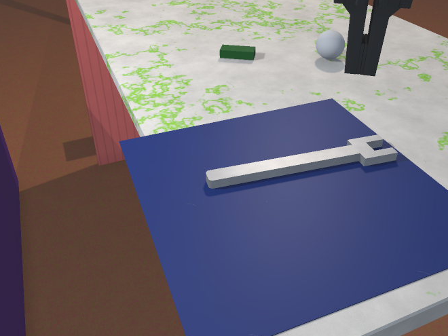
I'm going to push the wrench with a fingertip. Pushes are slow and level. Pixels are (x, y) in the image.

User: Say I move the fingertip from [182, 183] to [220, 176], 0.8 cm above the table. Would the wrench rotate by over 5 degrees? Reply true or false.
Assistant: false

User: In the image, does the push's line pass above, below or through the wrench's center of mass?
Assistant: Through it

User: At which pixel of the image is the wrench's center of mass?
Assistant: [310, 161]

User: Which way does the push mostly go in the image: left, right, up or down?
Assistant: right
